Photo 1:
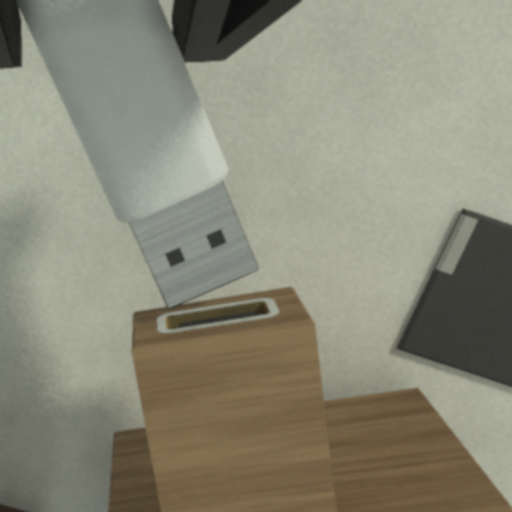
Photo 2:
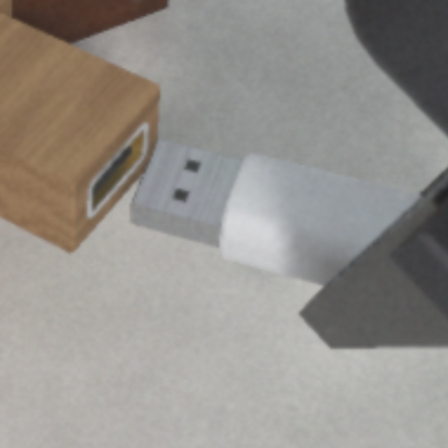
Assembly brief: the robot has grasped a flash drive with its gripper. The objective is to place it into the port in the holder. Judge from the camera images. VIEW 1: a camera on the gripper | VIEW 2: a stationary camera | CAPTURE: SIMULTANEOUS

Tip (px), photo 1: [211, 285]
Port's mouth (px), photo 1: [216, 315]
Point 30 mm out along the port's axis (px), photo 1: [179, 69]
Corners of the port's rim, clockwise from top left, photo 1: [165, 316], [264, 300], [271, 314], [166, 330]
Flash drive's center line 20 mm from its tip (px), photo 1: [145, 134]
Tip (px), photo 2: [144, 180]
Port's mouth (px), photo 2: [117, 169]
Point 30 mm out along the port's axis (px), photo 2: [322, 268]
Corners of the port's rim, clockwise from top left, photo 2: [143, 127], [142, 155], [91, 212], [92, 185]
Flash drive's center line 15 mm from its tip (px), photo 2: [256, 210]
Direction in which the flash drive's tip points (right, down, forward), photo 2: [-0.91, -0.22, 0.34]
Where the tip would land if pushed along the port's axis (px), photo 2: [118, 168]
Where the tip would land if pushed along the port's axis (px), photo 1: [216, 316]

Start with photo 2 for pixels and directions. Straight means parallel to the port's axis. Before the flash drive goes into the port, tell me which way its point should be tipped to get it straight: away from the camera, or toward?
Away

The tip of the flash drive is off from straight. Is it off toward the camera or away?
toward

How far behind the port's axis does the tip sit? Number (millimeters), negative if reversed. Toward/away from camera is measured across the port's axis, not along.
-0.2

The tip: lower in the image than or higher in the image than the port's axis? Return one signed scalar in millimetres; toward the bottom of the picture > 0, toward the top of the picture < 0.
-0.2

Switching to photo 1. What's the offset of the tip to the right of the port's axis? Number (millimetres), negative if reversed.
0.0
